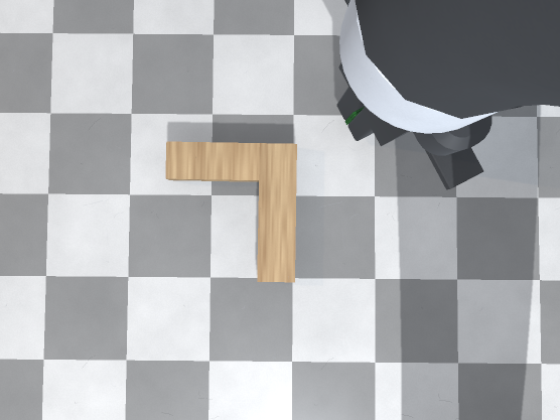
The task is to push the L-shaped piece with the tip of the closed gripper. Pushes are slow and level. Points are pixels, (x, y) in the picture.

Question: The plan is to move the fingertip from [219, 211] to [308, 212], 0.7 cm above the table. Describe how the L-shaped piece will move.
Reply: It slides, and turns counterclockwise by about 30° (seen from above).
